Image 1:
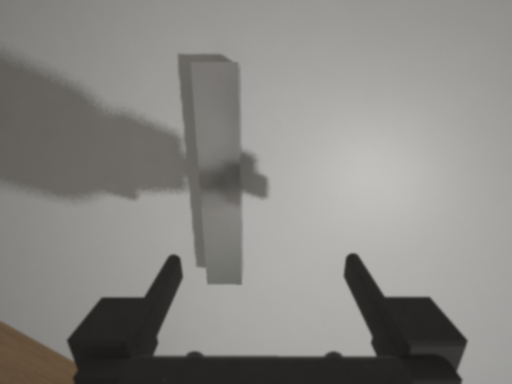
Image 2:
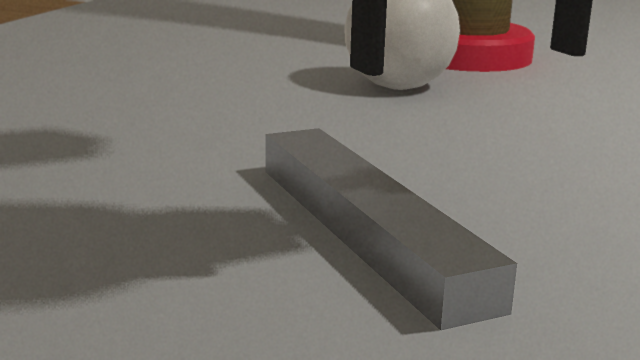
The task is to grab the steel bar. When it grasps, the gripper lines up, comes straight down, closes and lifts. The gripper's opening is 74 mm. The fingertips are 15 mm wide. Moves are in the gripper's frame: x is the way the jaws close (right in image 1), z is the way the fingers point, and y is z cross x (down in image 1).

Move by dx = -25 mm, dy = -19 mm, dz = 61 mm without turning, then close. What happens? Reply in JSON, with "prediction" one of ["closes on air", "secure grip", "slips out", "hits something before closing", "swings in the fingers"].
{"prediction": "secure grip"}
